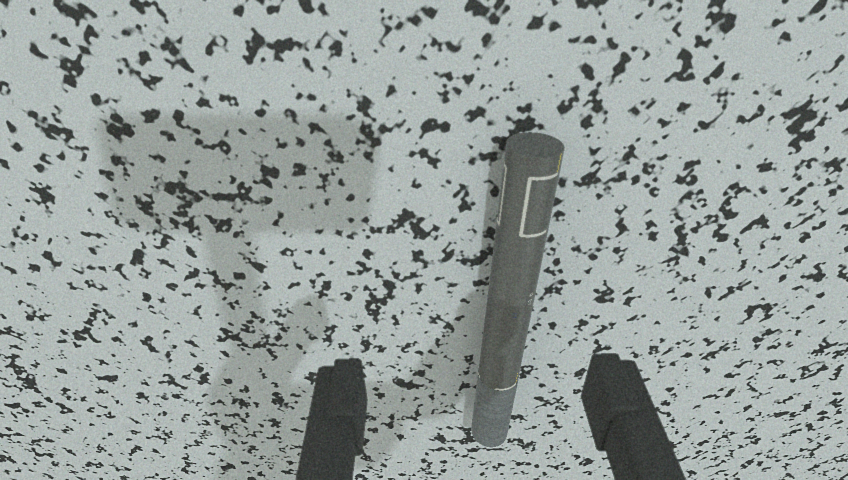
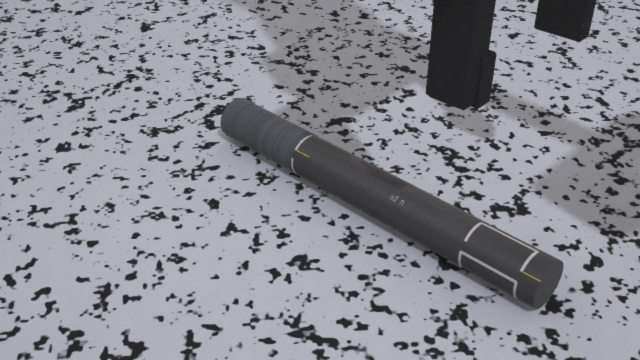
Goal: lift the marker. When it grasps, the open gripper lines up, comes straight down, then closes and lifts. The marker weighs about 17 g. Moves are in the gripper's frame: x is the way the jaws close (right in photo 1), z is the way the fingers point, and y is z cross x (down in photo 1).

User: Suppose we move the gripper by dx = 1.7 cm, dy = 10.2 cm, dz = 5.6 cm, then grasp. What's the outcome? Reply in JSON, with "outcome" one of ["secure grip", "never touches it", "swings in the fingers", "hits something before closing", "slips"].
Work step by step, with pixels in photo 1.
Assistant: Open fingertips: (436, 419) and (550, 417)
Their height above the table: 0.5 cm
Way in: clear.
The fingers overlap it by 1.1 cm from their tips.
Width at the pads: 1.5 cm
Once gripped, the pads press on it head-on.
Weight: about 17 g
Center of mass: (506, 321), 6.5 cm horizontally from the middle of where it's gripped
The pads can hold that.
Answer: {"outcome": "secure grip"}

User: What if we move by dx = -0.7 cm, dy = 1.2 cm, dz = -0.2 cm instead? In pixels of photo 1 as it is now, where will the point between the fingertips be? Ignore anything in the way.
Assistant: (444, 415)

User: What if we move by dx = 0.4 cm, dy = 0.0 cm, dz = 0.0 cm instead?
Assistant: (491, 377)

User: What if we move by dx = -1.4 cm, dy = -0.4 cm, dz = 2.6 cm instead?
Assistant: (416, 288)

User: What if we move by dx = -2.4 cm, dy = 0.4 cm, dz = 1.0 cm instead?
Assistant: (376, 354)

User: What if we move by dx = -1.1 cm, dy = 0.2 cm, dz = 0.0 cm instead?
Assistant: (428, 383)

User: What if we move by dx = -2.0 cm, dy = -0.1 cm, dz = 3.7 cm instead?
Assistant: (395, 270)

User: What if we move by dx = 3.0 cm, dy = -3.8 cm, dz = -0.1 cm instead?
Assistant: (648, 250)
